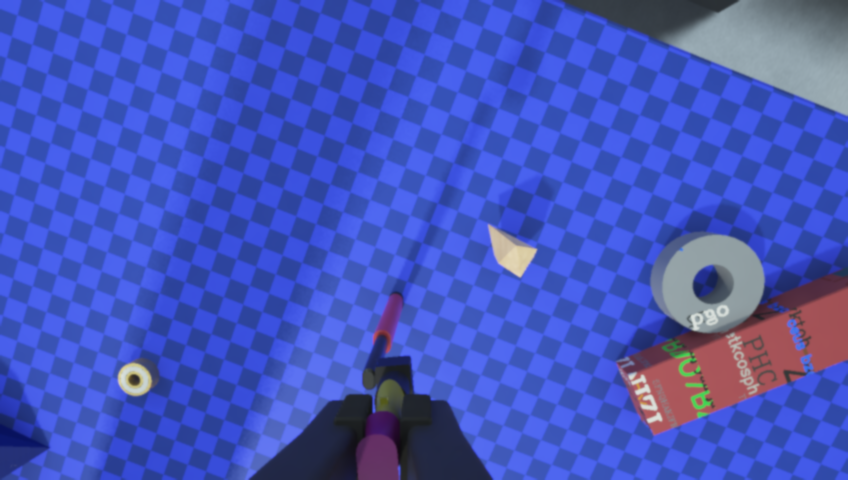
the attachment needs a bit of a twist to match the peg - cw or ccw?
cw

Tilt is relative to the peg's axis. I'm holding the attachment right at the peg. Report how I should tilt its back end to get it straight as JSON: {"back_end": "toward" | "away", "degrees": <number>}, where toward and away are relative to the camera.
{"back_end": "away", "degrees": 8}

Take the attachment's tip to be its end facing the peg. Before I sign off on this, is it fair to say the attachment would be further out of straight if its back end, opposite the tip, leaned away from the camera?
No

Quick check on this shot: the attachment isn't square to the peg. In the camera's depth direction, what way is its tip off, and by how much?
Away from the camera, 8°

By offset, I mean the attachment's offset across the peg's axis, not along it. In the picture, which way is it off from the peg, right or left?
right

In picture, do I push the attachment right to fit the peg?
No

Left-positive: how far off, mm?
-8 mm

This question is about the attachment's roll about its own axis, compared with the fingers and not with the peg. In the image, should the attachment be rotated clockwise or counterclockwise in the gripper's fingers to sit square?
clockwise

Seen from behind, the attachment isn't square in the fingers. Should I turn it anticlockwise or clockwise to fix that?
clockwise

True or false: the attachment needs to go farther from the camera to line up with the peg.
True
